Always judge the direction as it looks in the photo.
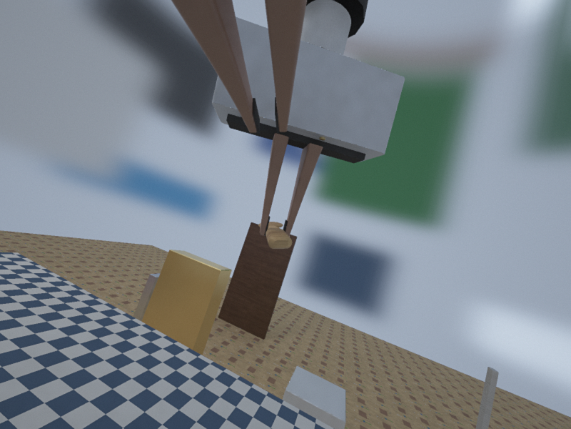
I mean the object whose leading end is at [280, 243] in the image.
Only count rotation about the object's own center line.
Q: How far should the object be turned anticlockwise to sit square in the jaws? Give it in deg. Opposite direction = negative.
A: -13.8
